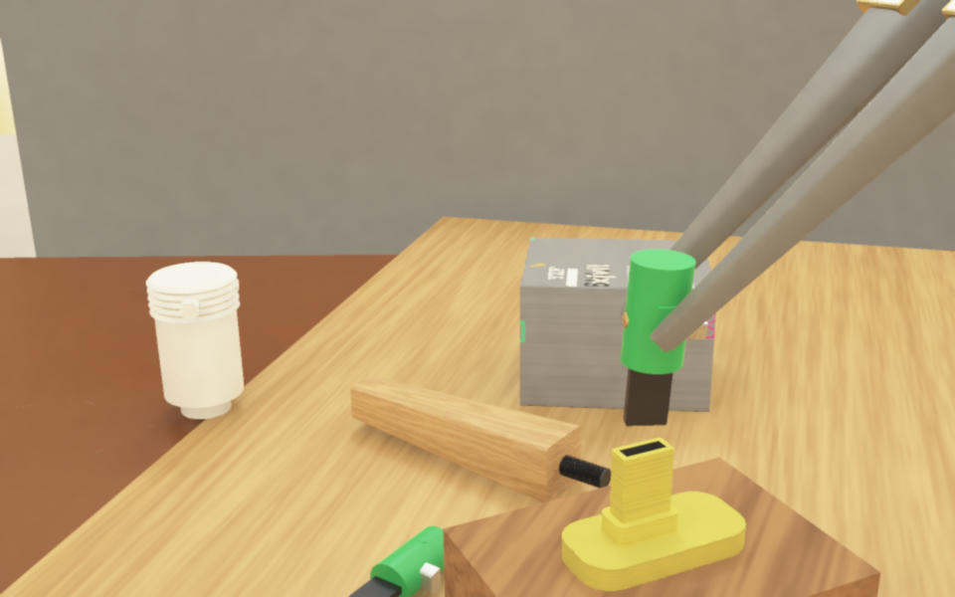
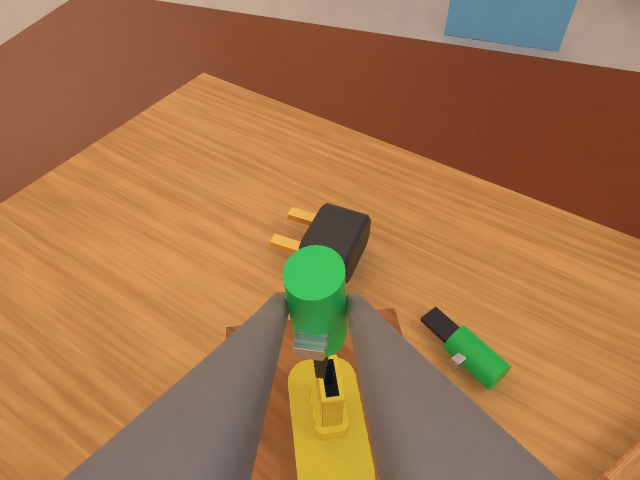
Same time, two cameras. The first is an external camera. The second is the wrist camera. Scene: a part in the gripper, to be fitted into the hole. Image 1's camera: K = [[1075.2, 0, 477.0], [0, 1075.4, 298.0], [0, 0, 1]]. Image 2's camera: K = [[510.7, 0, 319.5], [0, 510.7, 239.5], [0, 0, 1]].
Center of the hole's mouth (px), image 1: [642, 448]
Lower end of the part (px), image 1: [644, 423]
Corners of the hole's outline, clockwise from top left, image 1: [618, 450], [658, 440], [667, 447], [626, 457]
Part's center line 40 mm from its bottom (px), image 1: [661, 271]
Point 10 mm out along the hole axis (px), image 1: [644, 412]
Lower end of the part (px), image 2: [323, 361]
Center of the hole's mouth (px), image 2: [329, 377]
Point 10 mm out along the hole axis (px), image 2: [330, 360]
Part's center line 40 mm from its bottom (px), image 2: [314, 279]
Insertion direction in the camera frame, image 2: [0.00, 0.67, 0.74]
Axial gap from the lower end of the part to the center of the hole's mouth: 8.1 mm
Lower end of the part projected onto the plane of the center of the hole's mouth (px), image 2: [323, 375]
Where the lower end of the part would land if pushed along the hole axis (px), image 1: [643, 452]

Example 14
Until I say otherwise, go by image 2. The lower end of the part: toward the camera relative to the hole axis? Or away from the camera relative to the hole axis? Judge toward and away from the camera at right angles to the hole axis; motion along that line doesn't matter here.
Away

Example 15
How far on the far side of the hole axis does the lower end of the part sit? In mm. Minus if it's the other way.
0.7

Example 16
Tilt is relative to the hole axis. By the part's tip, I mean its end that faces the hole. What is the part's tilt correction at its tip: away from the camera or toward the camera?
The tip needs 2° toward the camera.

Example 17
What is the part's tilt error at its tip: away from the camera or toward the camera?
The tip is off by 2° away from the camera.

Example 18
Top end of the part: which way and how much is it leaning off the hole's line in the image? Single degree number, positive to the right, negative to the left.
-3°

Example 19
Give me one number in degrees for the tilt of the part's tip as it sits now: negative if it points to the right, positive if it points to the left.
-3°

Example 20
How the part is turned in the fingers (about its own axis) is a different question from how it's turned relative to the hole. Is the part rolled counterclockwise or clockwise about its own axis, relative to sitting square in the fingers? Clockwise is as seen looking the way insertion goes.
Clockwise

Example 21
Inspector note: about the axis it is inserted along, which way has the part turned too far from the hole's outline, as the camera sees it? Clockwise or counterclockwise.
clockwise

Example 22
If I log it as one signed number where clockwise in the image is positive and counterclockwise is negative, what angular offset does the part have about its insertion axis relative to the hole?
18°

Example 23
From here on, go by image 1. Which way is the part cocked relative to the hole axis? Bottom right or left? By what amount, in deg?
Left, 3 deg
